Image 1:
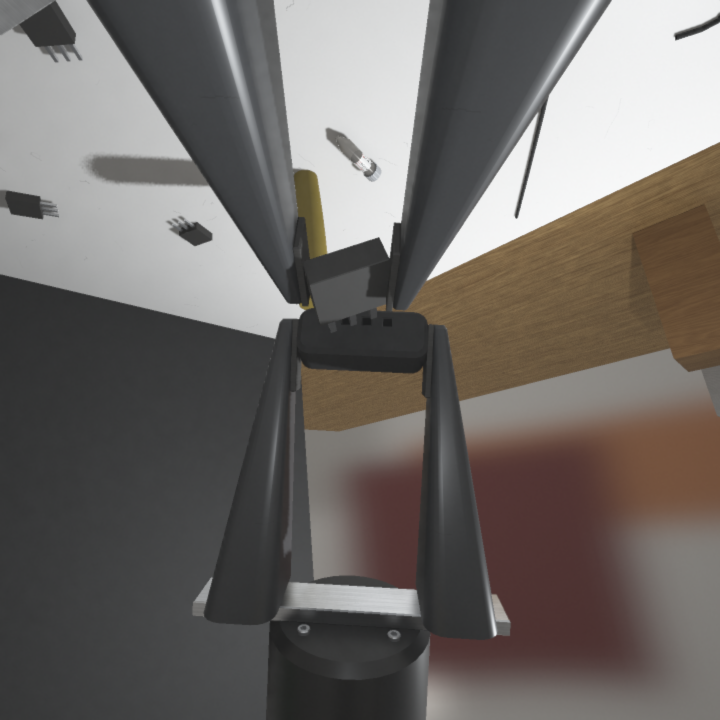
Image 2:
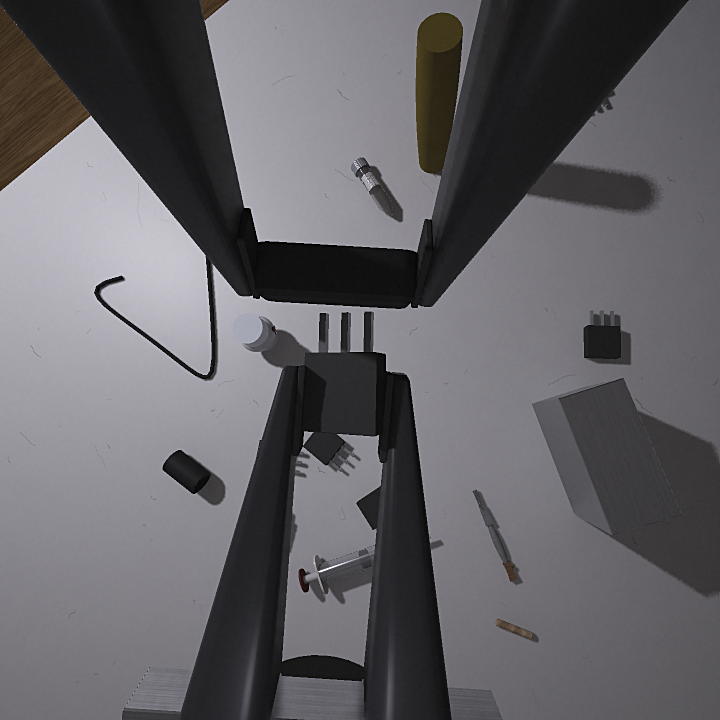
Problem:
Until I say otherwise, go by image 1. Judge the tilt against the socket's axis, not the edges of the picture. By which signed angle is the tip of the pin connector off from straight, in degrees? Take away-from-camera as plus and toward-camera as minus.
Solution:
+2°
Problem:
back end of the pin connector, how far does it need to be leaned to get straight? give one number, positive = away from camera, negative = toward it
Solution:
+2°
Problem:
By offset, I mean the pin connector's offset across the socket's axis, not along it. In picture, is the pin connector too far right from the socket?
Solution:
No
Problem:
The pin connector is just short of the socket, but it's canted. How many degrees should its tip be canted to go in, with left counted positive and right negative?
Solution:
+2°
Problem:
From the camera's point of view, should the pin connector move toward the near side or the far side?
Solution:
Toward the far side.
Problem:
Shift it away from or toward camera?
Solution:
Away
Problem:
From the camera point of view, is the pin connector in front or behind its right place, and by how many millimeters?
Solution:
In front, 2.4 mm
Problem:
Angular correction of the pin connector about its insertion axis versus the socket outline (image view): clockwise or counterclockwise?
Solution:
clockwise
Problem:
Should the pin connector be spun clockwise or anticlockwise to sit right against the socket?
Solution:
clockwise
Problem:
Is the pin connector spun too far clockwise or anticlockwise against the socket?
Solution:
anticlockwise
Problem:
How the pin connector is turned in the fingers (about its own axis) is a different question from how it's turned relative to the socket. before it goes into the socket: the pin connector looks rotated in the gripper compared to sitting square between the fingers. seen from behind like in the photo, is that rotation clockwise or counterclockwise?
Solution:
counterclockwise
